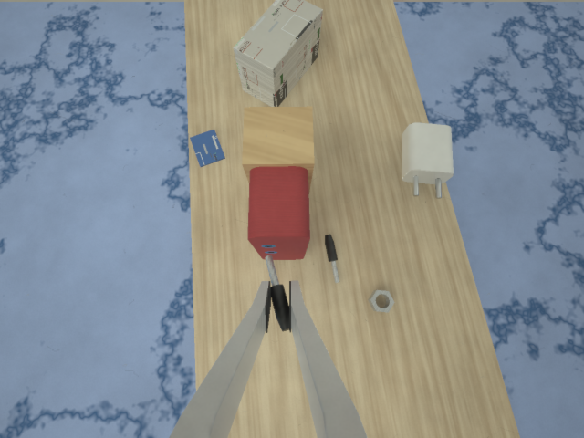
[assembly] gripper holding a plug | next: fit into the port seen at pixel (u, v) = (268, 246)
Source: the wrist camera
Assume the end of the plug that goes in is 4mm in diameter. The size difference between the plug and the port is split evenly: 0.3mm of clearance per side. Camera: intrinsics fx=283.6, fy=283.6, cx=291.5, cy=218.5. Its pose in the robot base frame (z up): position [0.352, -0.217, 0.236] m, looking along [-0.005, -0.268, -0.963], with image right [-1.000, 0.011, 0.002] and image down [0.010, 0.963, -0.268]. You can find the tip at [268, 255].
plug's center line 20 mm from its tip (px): [277, 290]
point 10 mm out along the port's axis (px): [268, 263]
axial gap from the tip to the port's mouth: 7.1 mm
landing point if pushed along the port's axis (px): [268, 243]

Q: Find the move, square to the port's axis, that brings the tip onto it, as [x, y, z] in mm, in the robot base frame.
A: [0.7, 0.0, -10.1]

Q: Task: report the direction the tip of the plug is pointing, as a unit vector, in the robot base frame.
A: [0.26, -0.94, -0.23]

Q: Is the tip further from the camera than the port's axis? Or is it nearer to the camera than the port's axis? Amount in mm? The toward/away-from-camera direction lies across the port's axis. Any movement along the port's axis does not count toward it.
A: Unclear from this view: somewhere between 15.0 mm nearer and 1.0 mm nearer. A closer look or another angle would help.

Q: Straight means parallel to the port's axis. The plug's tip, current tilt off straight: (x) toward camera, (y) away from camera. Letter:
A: y

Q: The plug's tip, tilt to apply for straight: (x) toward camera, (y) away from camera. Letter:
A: x

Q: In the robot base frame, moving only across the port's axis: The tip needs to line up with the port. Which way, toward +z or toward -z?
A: -z

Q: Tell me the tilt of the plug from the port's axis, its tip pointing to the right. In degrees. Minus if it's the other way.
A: -13.9

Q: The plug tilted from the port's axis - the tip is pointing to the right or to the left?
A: left
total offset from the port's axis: 10.2 mm
